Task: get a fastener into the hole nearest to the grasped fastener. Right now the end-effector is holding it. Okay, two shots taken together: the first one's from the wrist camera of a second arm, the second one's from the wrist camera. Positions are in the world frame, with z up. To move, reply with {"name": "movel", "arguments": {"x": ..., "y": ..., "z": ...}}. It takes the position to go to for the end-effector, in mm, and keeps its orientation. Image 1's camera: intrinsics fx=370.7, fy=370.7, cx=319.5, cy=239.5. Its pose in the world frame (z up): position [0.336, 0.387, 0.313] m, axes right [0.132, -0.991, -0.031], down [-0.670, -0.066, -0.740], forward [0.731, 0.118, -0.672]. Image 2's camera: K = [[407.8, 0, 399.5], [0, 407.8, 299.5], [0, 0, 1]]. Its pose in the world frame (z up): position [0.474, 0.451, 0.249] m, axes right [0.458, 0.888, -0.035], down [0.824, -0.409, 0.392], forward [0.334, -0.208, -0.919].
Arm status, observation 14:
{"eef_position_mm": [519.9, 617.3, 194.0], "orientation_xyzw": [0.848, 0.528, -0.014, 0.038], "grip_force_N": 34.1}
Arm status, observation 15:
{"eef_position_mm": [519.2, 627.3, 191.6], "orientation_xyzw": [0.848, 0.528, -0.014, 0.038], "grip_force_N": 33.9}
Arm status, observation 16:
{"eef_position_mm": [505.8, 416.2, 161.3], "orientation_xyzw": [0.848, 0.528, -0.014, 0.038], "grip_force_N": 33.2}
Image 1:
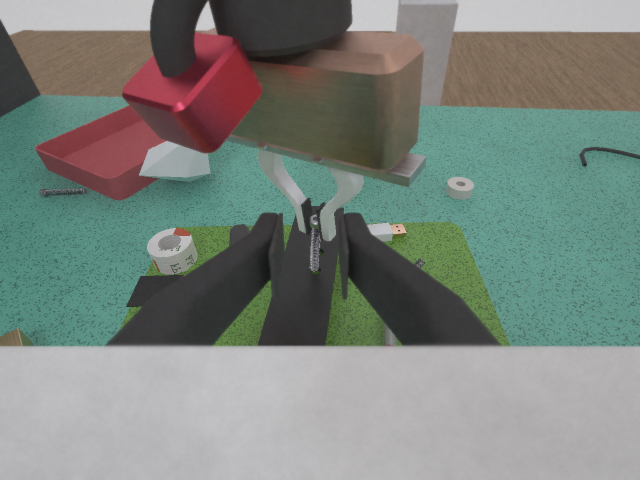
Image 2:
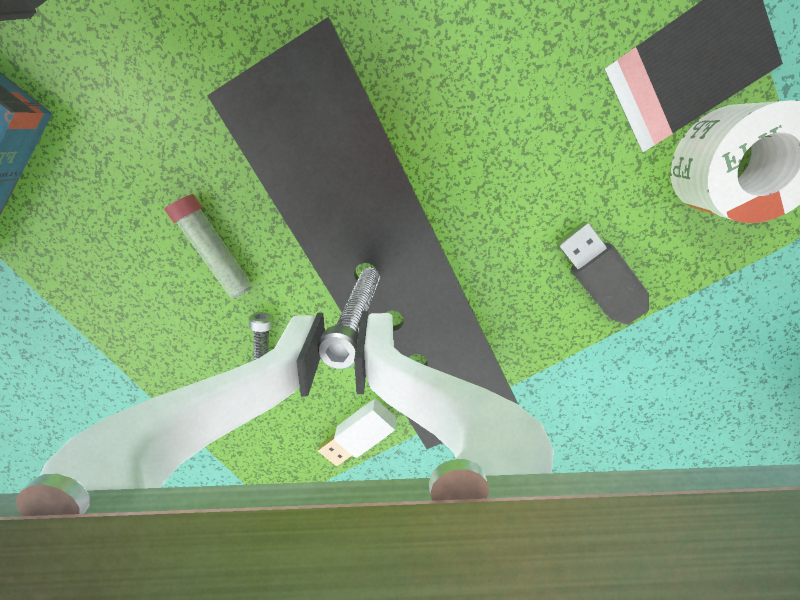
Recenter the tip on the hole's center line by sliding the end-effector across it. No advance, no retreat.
{"name": "movel", "arguments": {"x": 504.8, "y": 415.0, "z": 161.3}}
